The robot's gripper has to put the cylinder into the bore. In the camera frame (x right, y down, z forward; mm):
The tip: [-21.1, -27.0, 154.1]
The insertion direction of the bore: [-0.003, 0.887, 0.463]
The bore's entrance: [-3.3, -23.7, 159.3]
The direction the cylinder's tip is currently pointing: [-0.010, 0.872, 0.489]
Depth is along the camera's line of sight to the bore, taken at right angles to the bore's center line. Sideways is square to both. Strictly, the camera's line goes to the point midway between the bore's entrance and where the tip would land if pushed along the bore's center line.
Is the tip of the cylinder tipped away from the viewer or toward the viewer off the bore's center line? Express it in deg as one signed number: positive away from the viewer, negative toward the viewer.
1.7

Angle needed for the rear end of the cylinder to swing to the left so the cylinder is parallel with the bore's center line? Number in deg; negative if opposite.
0.2

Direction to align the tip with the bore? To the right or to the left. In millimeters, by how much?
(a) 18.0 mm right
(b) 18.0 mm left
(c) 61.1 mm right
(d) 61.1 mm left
a

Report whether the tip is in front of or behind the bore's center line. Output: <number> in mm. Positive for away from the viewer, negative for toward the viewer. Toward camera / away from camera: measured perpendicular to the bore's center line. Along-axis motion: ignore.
-1.6
